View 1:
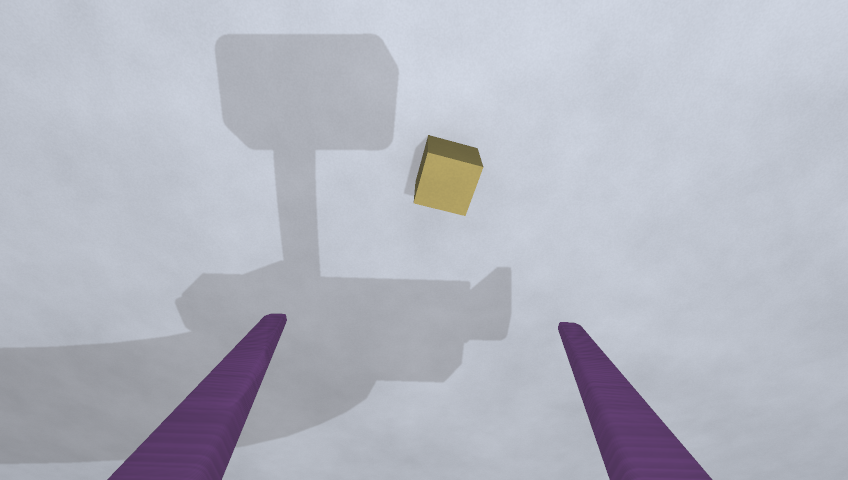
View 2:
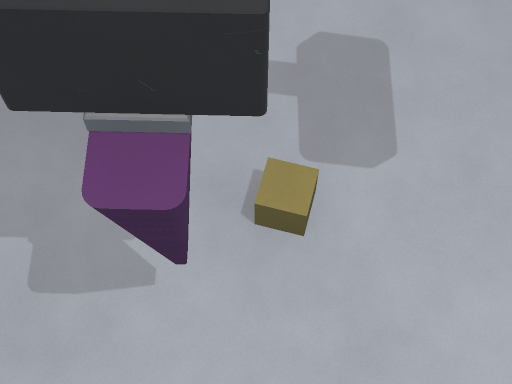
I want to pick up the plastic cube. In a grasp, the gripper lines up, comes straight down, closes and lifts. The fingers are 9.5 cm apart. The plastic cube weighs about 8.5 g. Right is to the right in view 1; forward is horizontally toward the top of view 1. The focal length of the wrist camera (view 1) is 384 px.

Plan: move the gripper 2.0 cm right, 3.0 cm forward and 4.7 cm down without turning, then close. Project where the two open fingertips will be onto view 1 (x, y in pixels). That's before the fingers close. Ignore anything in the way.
(356, 184) and (587, 191)

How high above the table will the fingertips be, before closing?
0.9 cm

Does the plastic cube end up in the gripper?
Yes.

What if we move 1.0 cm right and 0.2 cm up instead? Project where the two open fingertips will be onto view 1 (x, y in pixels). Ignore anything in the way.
(312, 320) and (588, 328)

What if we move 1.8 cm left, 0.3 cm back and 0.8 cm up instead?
(228, 340) and (510, 349)
